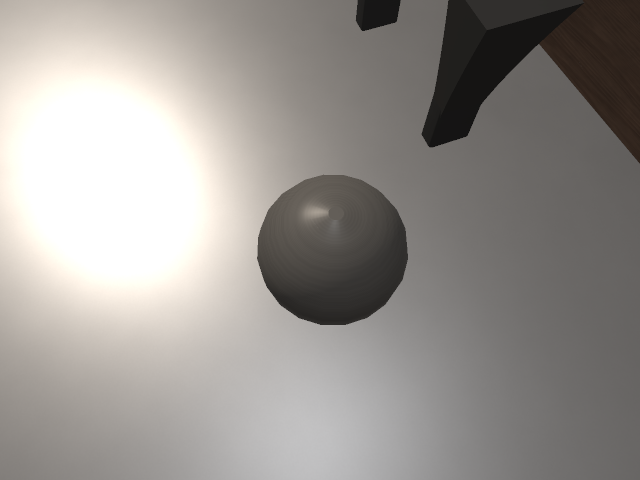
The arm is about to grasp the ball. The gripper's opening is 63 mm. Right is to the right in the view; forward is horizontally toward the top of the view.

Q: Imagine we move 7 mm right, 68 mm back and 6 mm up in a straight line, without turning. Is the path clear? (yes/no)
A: yes
